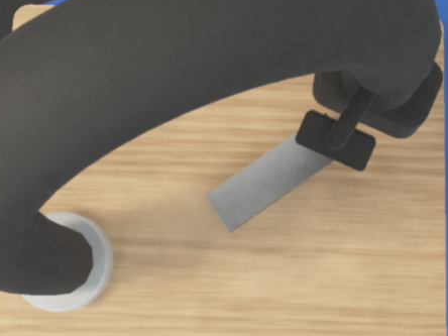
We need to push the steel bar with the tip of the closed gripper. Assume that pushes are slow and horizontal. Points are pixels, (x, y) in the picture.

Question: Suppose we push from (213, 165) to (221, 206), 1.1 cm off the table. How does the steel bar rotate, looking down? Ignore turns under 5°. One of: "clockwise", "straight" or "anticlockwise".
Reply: anticlockwise
